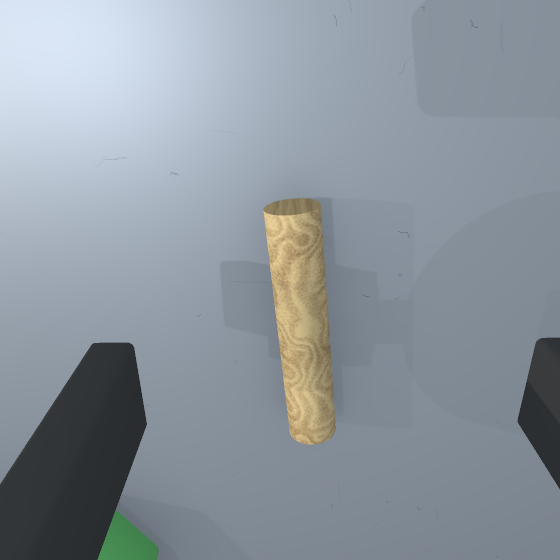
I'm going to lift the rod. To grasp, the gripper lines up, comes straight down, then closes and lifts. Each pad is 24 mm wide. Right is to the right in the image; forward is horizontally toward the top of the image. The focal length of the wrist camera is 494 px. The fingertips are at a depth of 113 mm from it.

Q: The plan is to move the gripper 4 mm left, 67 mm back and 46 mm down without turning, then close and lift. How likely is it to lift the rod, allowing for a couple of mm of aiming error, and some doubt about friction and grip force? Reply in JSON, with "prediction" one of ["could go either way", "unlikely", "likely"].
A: {"prediction": "unlikely"}
